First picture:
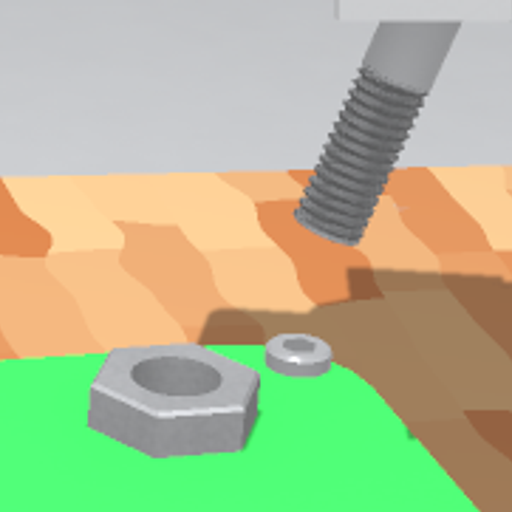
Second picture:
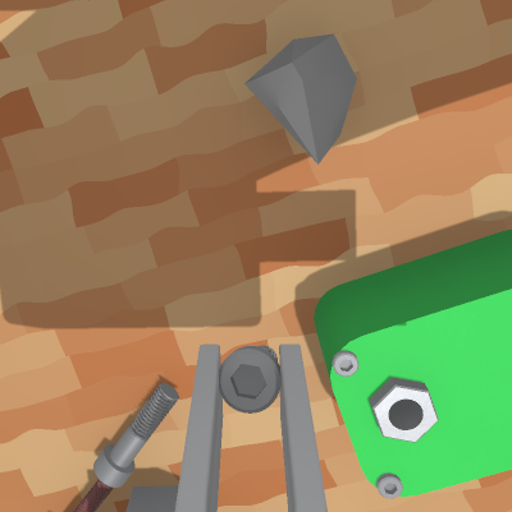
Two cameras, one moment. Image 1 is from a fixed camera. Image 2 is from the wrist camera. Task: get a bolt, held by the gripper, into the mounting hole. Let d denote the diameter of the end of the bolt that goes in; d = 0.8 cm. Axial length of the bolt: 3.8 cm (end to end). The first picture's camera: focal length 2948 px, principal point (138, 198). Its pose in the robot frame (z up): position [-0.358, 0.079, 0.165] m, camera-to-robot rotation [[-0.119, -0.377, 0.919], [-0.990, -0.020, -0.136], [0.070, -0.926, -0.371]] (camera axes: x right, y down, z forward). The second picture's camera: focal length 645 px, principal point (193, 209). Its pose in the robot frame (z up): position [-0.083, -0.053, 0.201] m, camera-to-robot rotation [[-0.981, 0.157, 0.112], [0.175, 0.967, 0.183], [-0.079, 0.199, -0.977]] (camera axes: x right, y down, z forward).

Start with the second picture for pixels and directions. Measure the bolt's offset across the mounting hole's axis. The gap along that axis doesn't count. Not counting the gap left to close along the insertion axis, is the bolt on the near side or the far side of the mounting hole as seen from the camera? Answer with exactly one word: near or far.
near
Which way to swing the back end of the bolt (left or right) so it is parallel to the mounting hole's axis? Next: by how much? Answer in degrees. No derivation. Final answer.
0 degrees
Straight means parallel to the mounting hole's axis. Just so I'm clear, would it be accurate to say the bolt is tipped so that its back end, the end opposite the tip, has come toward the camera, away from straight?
Yes
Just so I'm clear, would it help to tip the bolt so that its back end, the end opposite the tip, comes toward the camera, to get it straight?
No
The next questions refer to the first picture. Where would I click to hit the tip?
(325, 229)
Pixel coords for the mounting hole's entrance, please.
(176, 376)
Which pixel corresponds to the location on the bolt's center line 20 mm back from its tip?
(403, 59)
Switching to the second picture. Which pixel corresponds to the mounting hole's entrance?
(405, 414)
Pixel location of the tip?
(262, 360)
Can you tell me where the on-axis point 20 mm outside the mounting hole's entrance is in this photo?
(427, 460)
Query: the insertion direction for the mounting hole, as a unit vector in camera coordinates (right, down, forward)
[0.08, -0.20, 0.98]
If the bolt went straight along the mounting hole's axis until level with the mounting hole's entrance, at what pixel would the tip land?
(262, 358)
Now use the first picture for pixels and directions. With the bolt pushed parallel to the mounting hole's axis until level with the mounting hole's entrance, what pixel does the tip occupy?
(324, 241)
